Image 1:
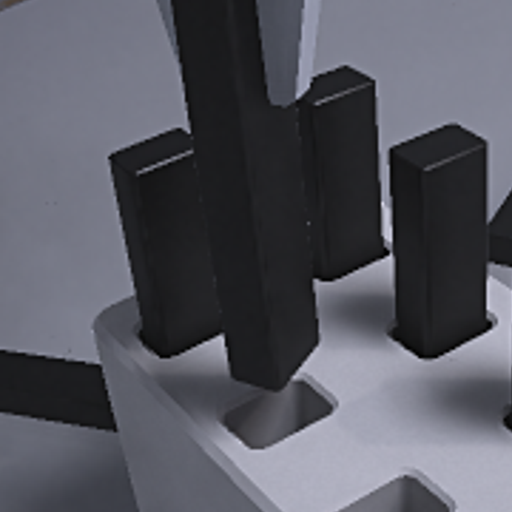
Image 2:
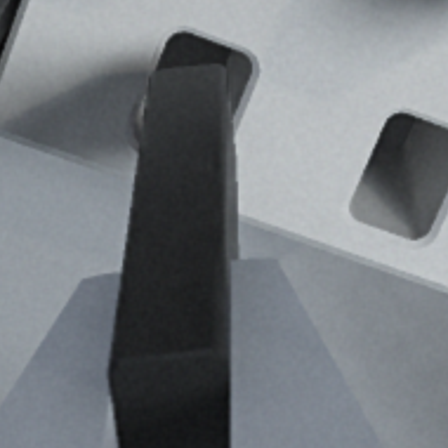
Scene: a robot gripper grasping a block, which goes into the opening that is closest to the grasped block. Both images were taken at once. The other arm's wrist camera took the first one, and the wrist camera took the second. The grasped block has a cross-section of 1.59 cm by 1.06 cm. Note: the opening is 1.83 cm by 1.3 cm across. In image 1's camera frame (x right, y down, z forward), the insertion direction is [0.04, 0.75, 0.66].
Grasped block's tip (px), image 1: (276, 359)
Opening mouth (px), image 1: (277, 409)
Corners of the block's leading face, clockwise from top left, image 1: (272, 326), (323, 340), (279, 395), (227, 379)
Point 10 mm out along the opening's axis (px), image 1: (271, 367)
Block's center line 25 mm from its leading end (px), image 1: (260, 244)
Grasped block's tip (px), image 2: (193, 120)
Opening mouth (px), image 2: (192, 101)
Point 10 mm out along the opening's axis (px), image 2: (190, 124)
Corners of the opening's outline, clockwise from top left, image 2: (171, 27), (258, 59), (212, 172), (127, 142)
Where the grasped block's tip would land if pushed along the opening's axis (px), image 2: (195, 94)
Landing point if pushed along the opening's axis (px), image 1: (282, 407)

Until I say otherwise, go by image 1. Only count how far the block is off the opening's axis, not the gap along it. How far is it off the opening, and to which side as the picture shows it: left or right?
1.0 mm to the right

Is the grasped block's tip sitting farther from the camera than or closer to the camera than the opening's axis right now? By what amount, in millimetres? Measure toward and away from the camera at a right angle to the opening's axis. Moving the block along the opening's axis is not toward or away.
0.4 mm farther

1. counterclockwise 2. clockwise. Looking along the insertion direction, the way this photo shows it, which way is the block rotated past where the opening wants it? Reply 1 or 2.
1

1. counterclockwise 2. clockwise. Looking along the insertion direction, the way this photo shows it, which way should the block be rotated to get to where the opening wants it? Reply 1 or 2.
2

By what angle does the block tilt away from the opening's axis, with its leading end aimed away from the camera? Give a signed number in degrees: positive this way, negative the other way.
1

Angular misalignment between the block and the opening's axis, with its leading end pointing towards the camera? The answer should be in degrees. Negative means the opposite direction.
-1
